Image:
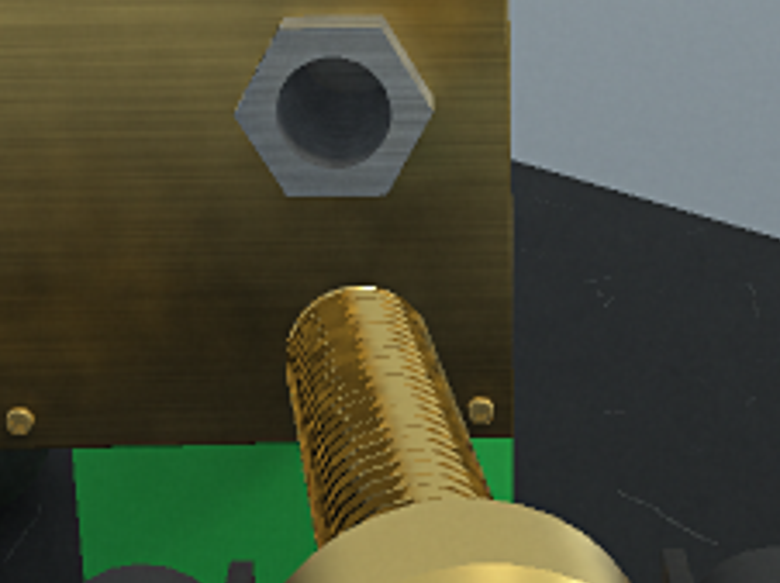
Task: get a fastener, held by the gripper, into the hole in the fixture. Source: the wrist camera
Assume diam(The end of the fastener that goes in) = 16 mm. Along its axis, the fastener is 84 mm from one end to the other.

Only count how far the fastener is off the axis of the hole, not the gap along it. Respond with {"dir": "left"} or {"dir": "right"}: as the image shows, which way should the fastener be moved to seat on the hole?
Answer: {"dir": "left"}

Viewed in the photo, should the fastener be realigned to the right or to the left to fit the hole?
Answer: Left

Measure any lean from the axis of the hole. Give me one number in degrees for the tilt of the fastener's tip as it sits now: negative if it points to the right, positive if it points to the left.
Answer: +8°

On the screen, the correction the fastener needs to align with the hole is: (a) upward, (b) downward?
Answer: (a) upward

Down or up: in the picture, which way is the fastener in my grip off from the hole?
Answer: down

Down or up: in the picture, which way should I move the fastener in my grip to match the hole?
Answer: up
